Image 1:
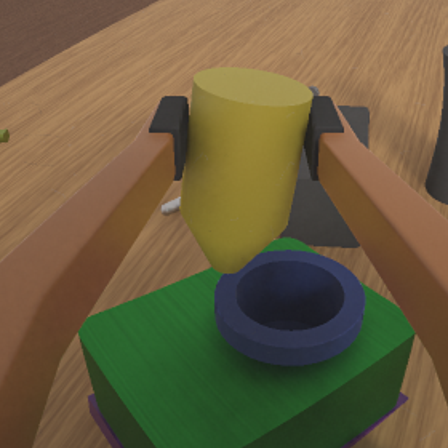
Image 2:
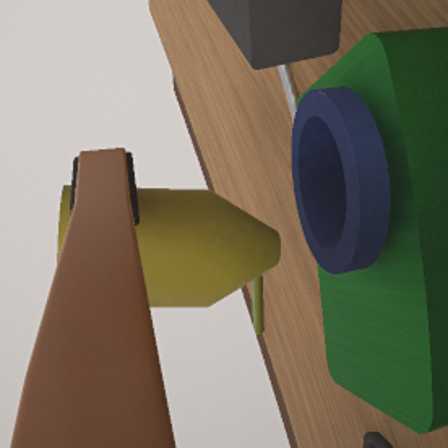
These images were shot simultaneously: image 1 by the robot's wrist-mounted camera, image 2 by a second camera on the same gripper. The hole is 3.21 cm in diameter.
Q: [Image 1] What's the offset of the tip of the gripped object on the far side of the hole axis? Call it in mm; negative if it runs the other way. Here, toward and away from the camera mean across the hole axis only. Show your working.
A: Image 1: tip at (226, 264), hole at (290, 293)
Image 2: tip at (275, 248), hole at (319, 182)
Let g be the gap along the axis, d the offset away from image 1's camera, and s the offset to the right in image 1
s ≈ -18.6 mm
In image 1 it looks 7.1 mm out along the axis: 0.76 g + 0.65 d + 0.05 s = 7.1
In image 2 it looks 14.9 mm across the axis (down is positive): -0.57 d - 0.82 s = 14.9
Solving: g = 10.0 mm, d = 0.6 mm
Final answer: 0.6

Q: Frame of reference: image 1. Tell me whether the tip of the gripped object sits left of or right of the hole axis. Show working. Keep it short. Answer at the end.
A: Tip at (226, 264), hole at (290, 293)
Gap along the axis ≈ 9.9 mm
Pushed straight in, it lands at (226, 290)
Its miss has a component of 63.4 px left
Scale that way ≈ 3.41 px/mm
Offset = 63.4 / 3.41 = 18.6 mm
Final answer: left

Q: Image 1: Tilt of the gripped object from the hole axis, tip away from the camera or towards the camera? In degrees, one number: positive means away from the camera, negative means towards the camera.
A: -2

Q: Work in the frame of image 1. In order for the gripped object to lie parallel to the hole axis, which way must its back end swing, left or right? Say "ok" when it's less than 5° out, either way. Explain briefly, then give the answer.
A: Tip at (226, 264)
50 mm back along its center line: (251, 98)
If it were straight, that would be at (222, 99)
The difference has a component of 28.3 px right
At about 4.08 px/mm, that's 28.3 / 4.08 = 6.9 mm
Its back end leans asin(6.9 / 50) = 8° that way, so its tip points left
Final answer: left
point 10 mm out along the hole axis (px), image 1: (291, 266)
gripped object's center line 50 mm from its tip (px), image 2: (76, 245)
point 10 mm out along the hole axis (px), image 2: (280, 188)
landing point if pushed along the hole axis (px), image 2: (312, 242)
